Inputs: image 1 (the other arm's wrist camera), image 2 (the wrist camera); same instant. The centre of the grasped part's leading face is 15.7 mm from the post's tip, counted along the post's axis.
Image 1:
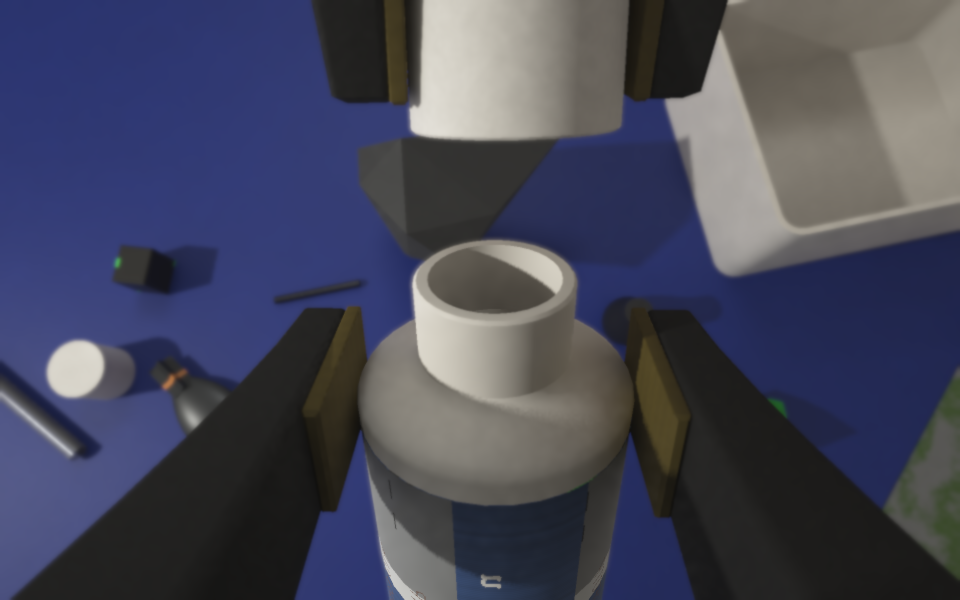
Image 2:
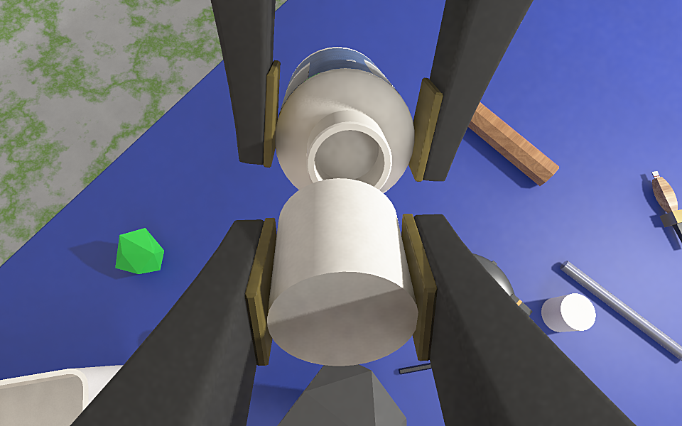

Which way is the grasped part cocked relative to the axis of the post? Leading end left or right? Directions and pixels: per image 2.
Right

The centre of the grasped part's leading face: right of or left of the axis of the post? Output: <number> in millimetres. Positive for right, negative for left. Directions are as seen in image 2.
-4.3

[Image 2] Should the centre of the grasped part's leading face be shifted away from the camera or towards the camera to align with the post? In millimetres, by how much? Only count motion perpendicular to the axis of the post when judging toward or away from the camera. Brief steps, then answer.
Image 2: leading end at (338, 226), post at (349, 164)
Image 1: leading end at (515, 128), post at (494, 276)
Let g be the gap along the axis, d the offset away from image 2's camera, and s the offset to the right in image 2
s ≈ -4.3 mm
In image 2 it looks 12.2 mm out along the axis: 0.36 g + 0.93 d + 0.06 s = 12.2
In image 1 it looks 17.6 mm out along the axis: 0.86 g + 0.49 d - 0.12 s = 17.6
Solving: g = 15.7 mm, d = 7.3 mm
Answer: 7.3 mm towards

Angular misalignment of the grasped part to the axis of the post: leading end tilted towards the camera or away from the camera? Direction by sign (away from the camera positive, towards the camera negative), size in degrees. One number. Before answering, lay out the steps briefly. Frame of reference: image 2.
If it were straight, the grasped part would be seen about 29° from end-on
It's seen about 41° from end-on
Its tail end leans 41 - 29 = 12° away from the camera, so its leading end points towards the camera
Answer: -12
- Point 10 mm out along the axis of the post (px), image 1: (494, 200)
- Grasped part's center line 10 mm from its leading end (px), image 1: (514, 37)
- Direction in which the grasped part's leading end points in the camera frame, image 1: [0.02, 0.93, 0.36]
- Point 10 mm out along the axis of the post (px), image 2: (352, 181)
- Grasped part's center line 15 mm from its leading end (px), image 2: (340, 280)
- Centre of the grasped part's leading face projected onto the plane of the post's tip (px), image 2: (335, 195)
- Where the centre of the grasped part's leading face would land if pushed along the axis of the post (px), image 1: (512, 245)

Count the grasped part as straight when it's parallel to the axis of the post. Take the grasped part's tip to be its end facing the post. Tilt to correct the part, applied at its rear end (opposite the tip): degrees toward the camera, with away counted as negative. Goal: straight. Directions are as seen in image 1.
12°

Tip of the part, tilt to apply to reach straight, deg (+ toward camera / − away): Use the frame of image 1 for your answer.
-12°
